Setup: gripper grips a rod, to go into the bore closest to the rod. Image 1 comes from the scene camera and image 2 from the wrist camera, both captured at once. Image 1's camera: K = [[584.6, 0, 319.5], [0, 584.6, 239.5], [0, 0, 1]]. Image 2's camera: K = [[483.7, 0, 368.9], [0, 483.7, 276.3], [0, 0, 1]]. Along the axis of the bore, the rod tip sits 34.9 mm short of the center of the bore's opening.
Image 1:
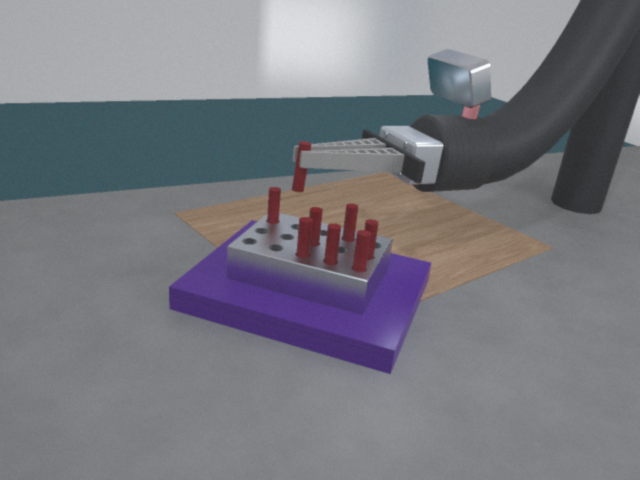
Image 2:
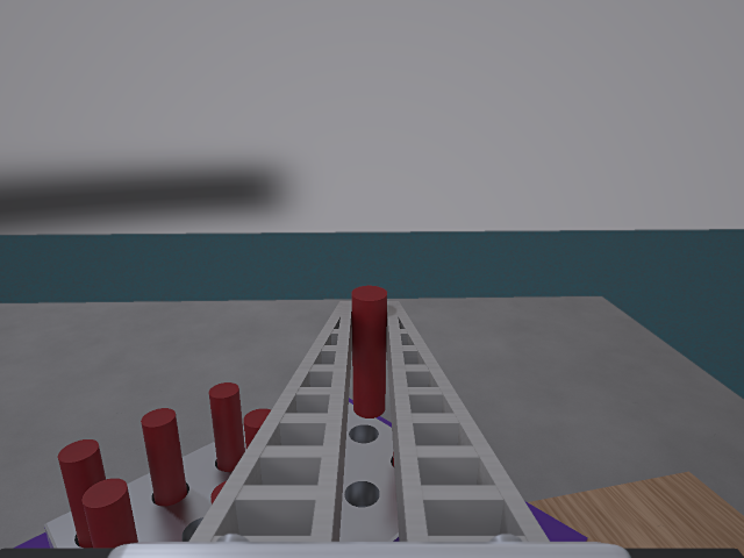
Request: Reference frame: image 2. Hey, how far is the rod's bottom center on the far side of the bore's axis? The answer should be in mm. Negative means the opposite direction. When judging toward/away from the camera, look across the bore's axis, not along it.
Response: +1.4
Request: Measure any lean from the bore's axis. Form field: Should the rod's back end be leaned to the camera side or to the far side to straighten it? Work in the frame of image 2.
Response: The back end should be leaned 5.0° to the far side.
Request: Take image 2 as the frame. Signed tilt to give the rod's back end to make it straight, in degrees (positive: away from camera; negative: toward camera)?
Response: +5.0°
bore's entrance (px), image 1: (297,226)
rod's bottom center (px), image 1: (297,190)
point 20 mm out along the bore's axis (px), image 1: (299,206)
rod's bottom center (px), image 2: (369,407)
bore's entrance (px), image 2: (362,493)
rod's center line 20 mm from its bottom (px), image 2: (369,357)
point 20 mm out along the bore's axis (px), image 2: (361,447)
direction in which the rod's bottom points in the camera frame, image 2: [0.00, 0.92, 0.40]
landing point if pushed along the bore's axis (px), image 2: (369,490)
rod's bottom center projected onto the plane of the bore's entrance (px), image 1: (294,225)
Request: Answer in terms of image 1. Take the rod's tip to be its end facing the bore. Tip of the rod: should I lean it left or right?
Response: Right.
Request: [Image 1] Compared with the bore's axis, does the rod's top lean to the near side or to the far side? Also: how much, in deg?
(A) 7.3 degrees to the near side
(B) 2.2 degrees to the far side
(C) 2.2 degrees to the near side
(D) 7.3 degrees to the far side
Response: B
